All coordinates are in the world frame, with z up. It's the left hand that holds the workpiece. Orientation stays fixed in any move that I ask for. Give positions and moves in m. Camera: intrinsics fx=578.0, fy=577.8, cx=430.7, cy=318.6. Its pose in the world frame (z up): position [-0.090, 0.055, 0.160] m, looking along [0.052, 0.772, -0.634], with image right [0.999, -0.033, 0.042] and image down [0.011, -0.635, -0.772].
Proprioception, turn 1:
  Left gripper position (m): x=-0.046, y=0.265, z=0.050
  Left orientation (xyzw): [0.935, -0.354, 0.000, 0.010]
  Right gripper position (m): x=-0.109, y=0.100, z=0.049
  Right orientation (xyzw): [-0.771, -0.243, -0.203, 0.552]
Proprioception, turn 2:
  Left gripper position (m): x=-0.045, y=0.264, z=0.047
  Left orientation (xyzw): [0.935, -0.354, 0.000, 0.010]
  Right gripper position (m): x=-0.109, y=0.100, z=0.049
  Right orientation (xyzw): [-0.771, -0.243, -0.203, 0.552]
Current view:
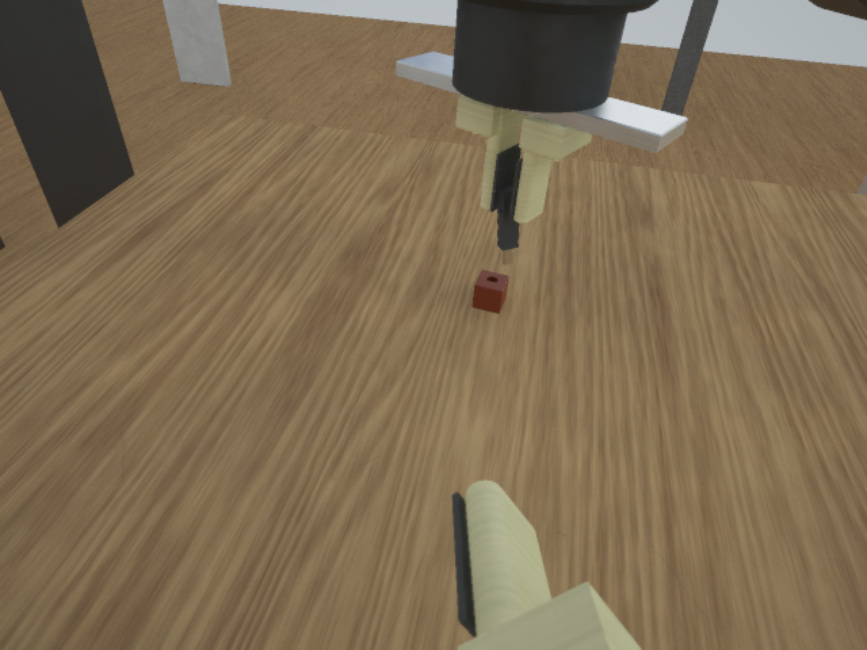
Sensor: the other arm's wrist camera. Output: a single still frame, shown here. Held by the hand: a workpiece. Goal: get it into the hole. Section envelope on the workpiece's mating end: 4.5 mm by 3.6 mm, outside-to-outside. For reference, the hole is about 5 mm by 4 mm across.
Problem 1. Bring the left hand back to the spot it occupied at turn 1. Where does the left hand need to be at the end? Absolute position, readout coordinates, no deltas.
x=-0.046, y=0.265, z=0.050
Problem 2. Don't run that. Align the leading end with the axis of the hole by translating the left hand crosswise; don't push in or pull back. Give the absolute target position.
x=-0.050, y=0.266, z=0.047
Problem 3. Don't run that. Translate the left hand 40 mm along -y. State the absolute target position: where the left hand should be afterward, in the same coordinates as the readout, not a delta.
x=-0.045, y=0.224, z=0.047
